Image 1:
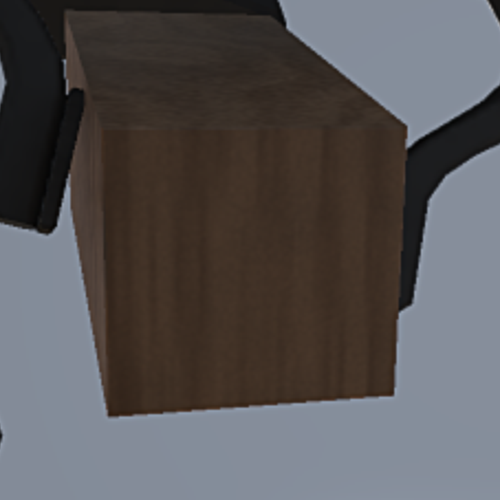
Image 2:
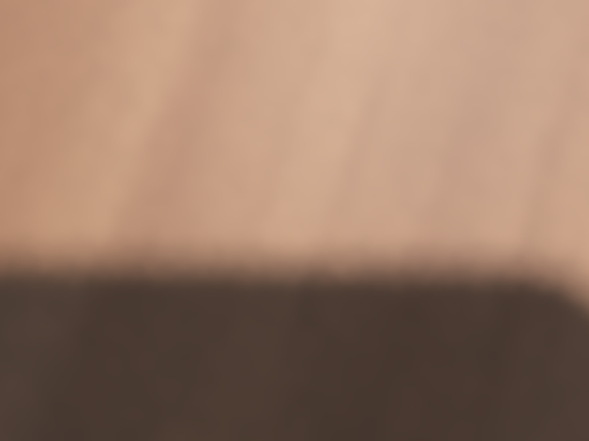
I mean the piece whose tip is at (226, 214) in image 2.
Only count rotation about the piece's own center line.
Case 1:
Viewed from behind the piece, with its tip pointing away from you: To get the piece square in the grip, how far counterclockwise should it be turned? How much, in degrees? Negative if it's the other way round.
17

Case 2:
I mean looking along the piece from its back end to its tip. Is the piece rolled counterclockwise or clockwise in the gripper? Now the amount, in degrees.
clockwise, 17 degrees

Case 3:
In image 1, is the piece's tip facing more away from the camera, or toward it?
toward

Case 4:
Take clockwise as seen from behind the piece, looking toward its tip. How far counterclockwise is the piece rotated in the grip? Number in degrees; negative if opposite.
-17
